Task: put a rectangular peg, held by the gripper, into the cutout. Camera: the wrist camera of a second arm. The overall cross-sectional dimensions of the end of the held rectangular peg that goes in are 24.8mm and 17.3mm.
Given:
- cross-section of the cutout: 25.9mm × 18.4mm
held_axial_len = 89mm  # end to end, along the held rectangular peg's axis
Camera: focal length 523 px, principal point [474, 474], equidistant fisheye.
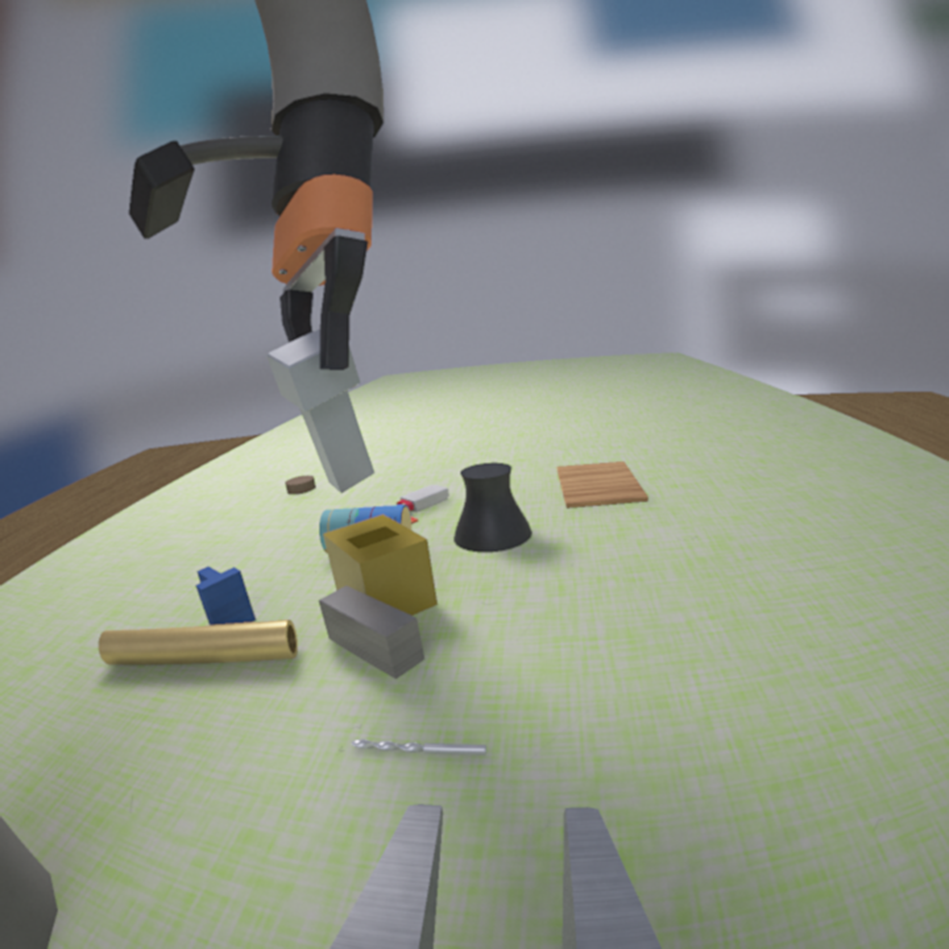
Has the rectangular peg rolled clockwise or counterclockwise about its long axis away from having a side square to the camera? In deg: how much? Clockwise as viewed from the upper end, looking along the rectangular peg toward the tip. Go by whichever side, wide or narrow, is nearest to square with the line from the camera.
Counterclockwise, 18°
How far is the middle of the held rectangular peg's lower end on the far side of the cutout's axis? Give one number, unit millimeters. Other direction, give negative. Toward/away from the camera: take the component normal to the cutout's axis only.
+34.7
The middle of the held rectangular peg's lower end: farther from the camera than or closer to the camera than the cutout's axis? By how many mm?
Farther, 34.7 mm
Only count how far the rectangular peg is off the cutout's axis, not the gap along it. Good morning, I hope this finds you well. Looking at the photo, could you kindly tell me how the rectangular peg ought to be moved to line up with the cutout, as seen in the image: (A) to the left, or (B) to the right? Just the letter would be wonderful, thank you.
B
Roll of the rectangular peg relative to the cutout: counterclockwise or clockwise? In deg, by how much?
Counterclockwise, 2°
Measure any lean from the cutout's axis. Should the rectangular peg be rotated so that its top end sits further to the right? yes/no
yes
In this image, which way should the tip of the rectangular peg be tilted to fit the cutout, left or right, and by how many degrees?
Left, 9 degrees
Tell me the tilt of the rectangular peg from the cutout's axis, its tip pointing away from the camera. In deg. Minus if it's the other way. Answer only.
+18
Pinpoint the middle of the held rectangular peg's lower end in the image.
[351, 478]
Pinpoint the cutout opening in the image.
[372, 537]
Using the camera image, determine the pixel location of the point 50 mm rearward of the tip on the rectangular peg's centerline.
[326, 408]
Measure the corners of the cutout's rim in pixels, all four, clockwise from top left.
[345, 539], [385, 525], [399, 534], [358, 549]
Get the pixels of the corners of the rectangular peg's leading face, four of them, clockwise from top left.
[328, 482], [361, 463], [375, 473], [341, 494]
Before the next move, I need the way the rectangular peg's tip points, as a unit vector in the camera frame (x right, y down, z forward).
[0.16, 0.79, 0.60]
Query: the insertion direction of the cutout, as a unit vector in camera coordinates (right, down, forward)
[0.11, 0.95, 0.30]
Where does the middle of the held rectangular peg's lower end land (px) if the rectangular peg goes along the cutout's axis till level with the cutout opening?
[359, 518]
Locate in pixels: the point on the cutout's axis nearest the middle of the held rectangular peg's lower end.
[364, 493]
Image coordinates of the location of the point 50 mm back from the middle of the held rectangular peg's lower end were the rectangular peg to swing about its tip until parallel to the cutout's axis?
[338, 397]
